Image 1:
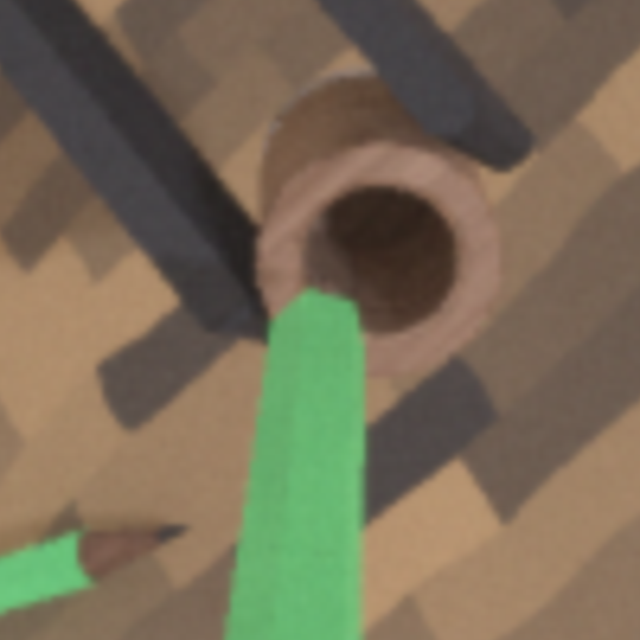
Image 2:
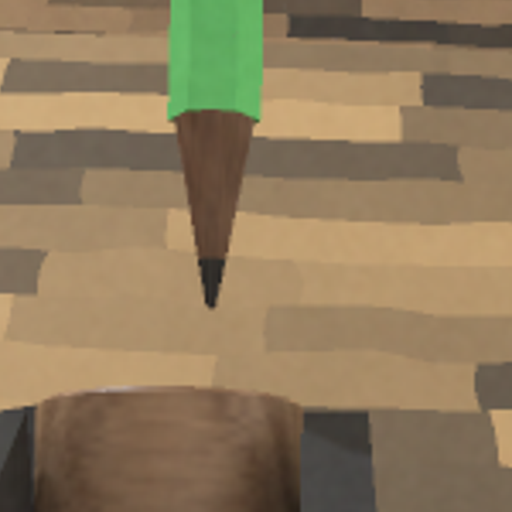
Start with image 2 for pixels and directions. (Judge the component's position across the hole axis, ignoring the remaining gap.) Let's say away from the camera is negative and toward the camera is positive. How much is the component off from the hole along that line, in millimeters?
+4.4 mm

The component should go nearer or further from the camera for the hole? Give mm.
Further, 4.4 mm.

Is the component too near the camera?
Yes

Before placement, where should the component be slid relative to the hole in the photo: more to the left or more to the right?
It should be slid more to the left.

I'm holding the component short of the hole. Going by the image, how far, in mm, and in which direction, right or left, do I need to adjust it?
3.3 mm, left

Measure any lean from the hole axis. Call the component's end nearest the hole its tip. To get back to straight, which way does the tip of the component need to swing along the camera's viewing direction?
Toward the camera

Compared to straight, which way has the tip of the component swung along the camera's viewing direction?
Away from the camera
